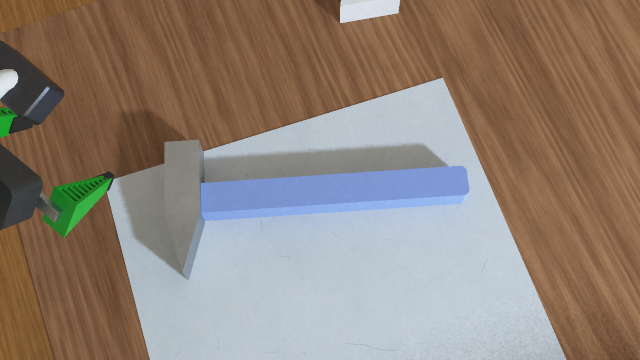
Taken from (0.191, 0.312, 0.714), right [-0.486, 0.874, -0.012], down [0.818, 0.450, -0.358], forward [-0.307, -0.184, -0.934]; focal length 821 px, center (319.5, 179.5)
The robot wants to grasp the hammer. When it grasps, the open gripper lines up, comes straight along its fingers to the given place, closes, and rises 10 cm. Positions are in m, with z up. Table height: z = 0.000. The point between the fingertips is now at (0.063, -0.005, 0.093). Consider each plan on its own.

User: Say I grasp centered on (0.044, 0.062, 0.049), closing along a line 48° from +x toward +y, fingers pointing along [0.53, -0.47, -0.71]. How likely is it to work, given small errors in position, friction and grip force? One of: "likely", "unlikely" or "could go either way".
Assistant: unlikely

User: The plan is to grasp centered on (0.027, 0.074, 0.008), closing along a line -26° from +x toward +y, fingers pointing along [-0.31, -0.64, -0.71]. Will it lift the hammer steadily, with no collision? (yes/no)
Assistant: no
